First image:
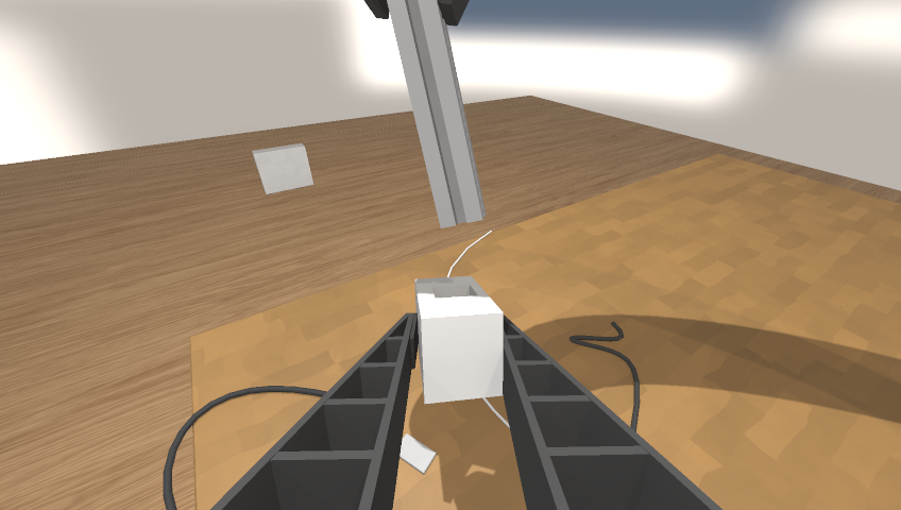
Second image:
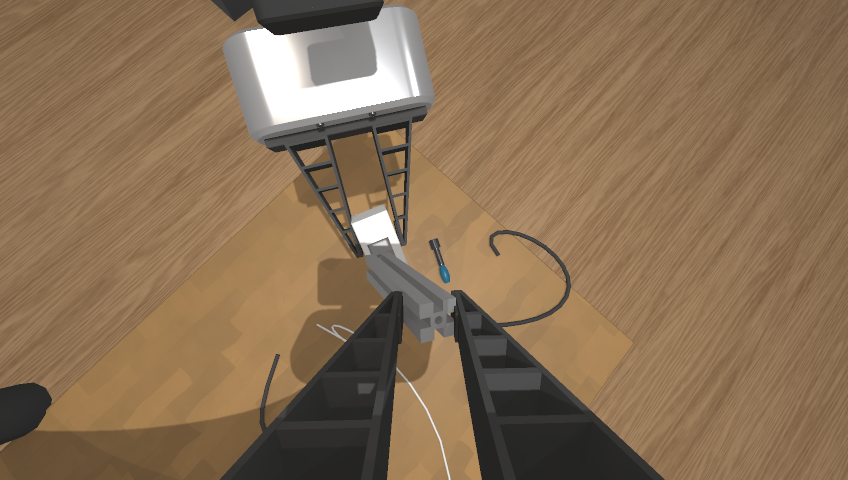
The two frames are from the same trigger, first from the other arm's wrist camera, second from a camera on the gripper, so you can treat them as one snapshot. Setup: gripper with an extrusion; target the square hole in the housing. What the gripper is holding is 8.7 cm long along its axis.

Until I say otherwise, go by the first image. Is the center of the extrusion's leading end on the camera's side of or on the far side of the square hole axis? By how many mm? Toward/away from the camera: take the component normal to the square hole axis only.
0.8 mm to the far side
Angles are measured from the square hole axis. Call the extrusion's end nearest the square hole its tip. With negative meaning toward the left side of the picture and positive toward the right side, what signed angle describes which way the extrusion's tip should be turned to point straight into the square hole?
-11°
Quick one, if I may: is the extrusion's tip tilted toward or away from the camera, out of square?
Away
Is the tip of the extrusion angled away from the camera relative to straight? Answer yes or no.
yes
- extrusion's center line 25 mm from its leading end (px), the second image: (389, 276)
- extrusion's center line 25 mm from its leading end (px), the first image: (449, 151)
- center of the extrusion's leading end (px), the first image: (464, 221)
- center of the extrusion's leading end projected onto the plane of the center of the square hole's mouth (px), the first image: (465, 290)
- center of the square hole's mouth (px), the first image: (453, 291)
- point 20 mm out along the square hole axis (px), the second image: (384, 259)
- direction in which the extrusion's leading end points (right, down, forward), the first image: [0.22, 0.95, 0.20]
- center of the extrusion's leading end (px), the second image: (378, 265)
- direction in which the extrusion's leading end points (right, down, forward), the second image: [-0.39, -0.16, 0.91]
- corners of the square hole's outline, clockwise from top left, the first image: (431, 286), (469, 284), (478, 295), (435, 298)
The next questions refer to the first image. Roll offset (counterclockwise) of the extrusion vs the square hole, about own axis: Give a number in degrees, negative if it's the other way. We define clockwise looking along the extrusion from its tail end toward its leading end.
-19
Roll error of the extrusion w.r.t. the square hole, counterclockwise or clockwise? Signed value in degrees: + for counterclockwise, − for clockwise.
-19
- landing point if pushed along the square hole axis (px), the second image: (375, 253)
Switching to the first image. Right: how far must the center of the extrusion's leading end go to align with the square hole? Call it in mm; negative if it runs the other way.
-4.6
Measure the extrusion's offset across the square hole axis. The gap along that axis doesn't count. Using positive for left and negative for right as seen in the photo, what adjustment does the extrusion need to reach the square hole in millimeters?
+4.6 mm
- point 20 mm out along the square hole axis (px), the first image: (452, 238)
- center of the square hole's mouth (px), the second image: (381, 251)
